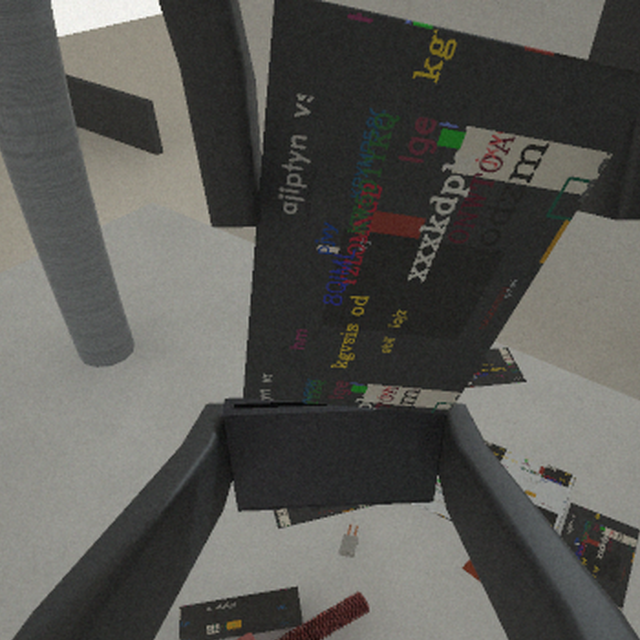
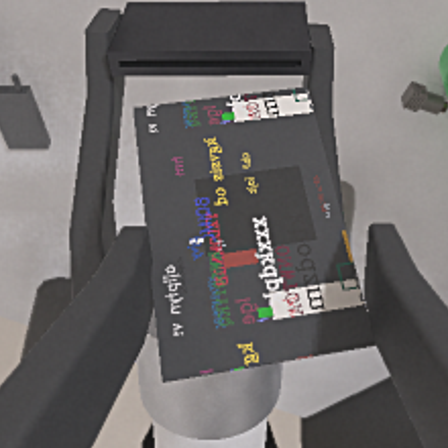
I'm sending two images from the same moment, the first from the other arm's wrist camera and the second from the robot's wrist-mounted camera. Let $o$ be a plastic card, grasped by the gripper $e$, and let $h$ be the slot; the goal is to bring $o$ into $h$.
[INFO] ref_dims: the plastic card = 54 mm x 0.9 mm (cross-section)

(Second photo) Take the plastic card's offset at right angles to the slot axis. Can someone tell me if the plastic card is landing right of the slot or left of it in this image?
It's landing right of it.
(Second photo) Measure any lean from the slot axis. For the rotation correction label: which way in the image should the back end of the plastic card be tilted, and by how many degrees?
Left, 13°
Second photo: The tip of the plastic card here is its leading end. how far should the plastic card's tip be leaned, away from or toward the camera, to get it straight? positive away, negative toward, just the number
+18°
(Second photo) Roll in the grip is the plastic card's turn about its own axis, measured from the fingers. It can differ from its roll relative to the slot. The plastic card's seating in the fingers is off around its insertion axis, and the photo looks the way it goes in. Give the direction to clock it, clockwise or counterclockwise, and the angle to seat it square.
counterclockwise, 2°
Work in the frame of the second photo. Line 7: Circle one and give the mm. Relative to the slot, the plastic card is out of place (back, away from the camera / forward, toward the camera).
Back, away from the camera, 7.9 mm
